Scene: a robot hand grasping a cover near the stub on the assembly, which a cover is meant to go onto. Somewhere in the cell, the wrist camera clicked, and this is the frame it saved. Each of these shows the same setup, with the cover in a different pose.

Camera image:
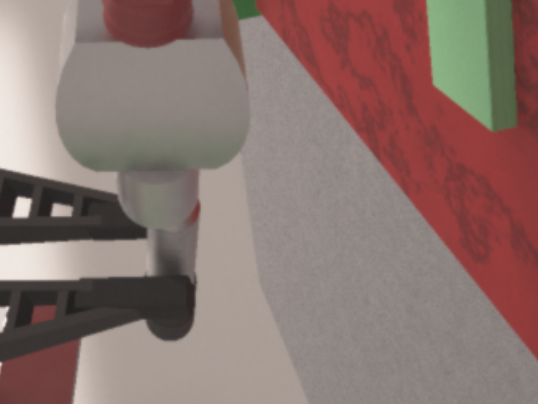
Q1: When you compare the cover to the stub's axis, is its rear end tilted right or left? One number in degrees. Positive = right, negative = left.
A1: -1.7
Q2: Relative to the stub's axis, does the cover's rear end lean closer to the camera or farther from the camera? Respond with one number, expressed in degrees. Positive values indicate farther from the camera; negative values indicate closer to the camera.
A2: -2.6
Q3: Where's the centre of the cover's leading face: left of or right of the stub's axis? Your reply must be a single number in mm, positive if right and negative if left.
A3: -3.6
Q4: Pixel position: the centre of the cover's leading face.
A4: (158, 190)

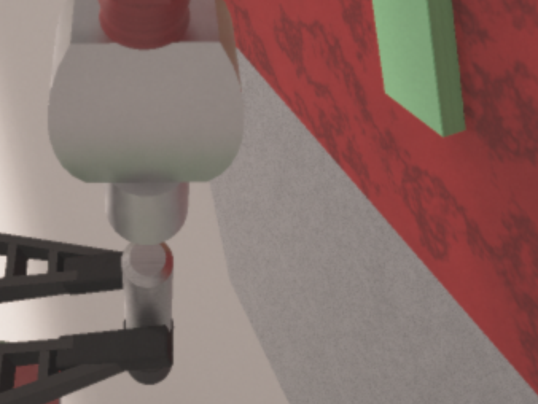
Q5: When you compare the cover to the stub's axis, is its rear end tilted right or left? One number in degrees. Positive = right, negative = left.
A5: 0.0
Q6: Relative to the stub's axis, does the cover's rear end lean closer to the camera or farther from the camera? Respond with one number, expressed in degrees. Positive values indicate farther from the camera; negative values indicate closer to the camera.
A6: 0.0
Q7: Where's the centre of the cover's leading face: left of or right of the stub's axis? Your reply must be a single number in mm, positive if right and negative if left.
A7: 0.0
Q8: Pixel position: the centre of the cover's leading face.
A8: (146, 205)

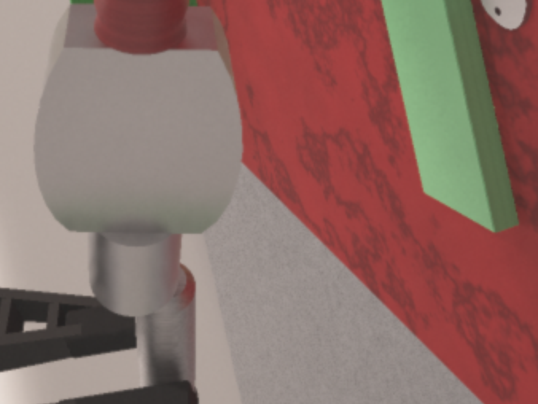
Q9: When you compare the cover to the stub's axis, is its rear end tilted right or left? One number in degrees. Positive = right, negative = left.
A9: 3.2
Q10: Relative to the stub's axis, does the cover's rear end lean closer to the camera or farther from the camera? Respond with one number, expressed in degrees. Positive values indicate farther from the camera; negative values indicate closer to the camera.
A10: -0.6
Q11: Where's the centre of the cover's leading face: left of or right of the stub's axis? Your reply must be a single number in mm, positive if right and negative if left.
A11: -6.4
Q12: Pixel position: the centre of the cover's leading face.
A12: (133, 275)

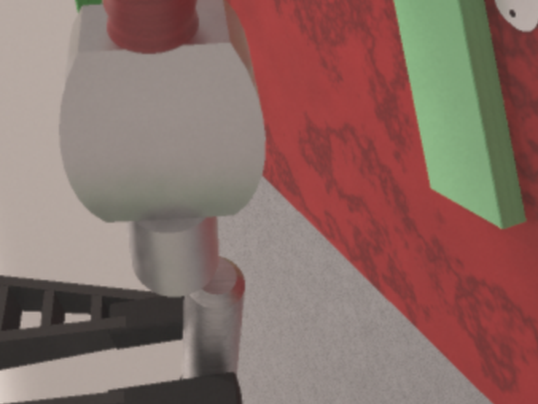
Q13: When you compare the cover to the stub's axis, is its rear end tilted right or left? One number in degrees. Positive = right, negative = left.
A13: -3.8
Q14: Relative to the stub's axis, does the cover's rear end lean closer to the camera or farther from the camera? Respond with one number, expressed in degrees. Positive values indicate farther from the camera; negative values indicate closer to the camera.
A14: -3.3
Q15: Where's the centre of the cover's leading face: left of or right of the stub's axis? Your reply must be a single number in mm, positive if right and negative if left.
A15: -8.7
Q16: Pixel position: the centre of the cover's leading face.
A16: (175, 256)

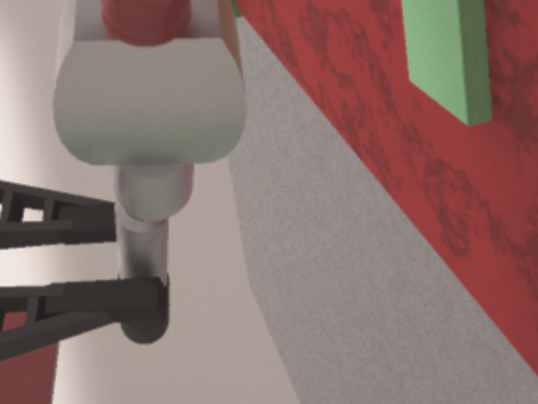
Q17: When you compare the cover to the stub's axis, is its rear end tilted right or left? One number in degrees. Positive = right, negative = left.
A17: -1.0
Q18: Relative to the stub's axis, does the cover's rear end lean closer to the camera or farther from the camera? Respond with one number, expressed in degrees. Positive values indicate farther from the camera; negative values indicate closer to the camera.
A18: -4.3
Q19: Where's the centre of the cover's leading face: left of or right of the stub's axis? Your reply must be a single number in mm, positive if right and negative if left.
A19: 2.7
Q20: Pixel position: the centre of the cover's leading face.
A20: (153, 182)

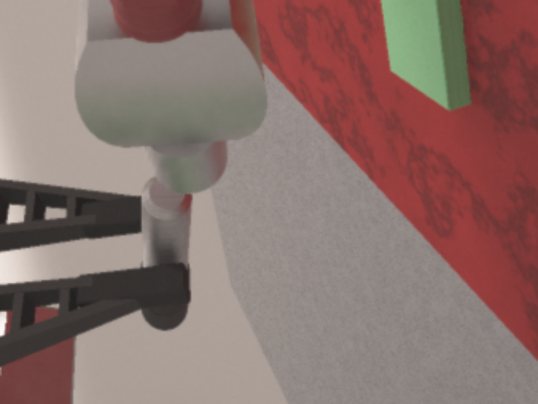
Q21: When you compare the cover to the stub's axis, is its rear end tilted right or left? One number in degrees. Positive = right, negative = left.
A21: -6.3
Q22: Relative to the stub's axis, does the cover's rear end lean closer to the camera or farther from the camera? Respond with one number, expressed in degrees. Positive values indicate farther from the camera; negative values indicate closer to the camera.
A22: -9.9
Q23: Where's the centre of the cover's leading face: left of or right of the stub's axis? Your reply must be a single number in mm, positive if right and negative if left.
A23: 4.9
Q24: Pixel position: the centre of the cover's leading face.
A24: (188, 155)

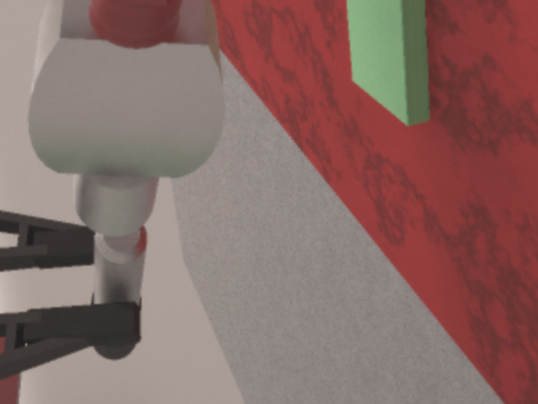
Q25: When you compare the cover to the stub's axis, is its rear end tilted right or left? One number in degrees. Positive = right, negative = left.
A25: 1.6
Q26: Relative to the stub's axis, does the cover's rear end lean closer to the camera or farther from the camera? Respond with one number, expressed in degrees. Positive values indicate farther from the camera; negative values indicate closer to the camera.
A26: 0.0
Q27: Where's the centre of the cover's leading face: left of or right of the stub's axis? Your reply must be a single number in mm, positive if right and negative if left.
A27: -2.3
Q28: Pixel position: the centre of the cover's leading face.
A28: (114, 197)

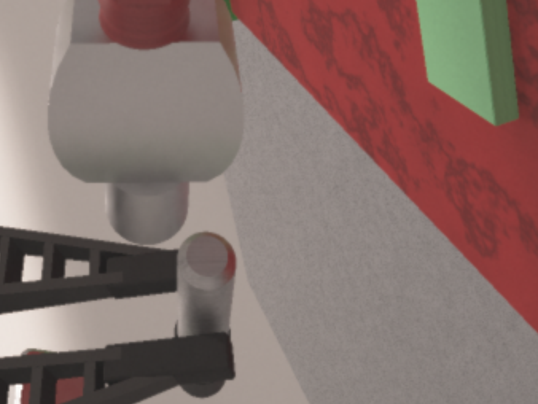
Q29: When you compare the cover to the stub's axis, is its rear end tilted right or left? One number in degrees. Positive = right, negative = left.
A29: 1.3
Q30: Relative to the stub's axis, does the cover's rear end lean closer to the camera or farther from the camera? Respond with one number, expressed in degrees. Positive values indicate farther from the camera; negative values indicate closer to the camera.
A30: -0.1
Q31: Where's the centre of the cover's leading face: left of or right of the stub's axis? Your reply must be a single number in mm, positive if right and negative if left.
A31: -13.3
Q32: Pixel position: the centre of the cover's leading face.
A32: (146, 205)
